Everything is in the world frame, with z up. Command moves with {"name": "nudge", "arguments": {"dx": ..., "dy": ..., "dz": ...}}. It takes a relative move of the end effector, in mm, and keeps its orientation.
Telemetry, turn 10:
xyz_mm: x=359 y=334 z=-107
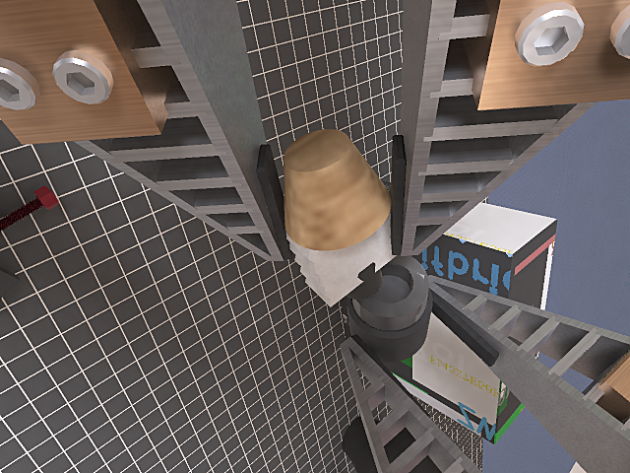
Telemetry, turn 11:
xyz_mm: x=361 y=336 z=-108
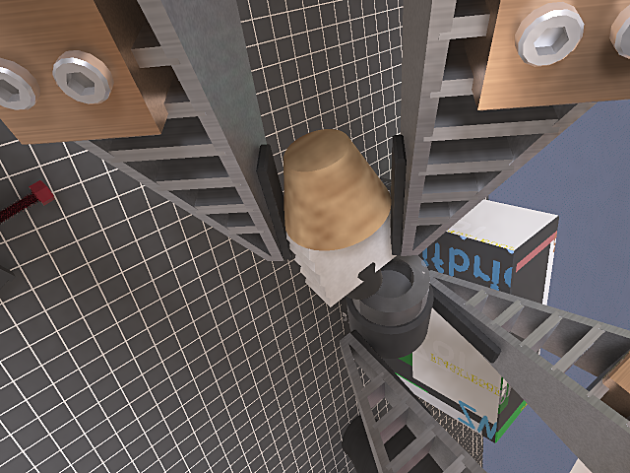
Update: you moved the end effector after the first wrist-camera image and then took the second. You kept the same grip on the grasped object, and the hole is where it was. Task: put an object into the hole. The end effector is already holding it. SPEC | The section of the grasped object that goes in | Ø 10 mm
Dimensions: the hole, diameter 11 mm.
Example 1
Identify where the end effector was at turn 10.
x=359 y=334 z=-107
